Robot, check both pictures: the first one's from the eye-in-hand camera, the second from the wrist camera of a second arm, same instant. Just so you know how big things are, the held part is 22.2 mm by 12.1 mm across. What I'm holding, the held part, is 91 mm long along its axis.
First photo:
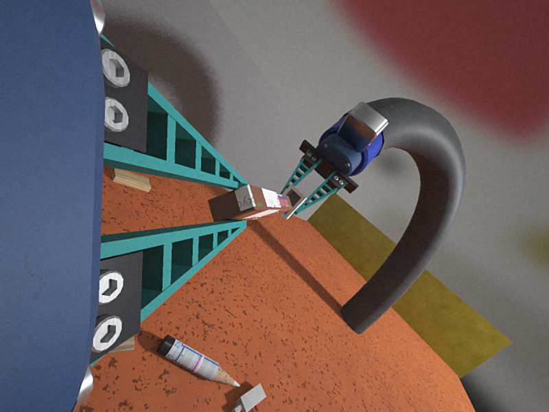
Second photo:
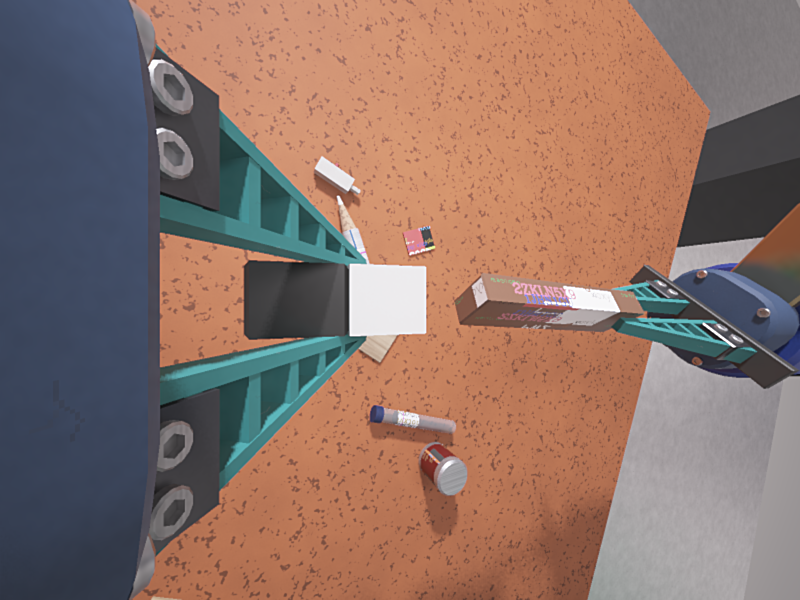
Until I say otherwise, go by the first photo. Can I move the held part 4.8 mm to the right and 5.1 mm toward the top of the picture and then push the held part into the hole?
No. Swing the held part's tail end 5° to the right, pivoting on its tip. Turn it 29° anticlockwise, as seen from its tail end. Then make that move, and push it straight in.
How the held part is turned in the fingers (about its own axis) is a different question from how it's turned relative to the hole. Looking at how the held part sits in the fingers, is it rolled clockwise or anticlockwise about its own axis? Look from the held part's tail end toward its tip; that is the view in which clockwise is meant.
Anticlockwise
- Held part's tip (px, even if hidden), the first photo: (279, 207)
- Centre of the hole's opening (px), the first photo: (288, 201)
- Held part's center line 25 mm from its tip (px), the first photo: (271, 206)
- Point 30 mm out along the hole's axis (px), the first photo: (284, 201)
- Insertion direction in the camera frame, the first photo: [0.18, 0.00, 0.98]
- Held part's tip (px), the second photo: (469, 300)
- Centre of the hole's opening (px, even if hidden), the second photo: (408, 300)
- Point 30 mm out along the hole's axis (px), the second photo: (481, 300)
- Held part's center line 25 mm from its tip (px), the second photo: (517, 304)
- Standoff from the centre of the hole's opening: 29.0 mm
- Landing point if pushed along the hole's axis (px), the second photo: (402, 300)
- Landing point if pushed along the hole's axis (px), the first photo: (283, 206)
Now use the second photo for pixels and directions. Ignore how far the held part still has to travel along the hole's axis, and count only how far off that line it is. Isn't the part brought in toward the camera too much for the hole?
No
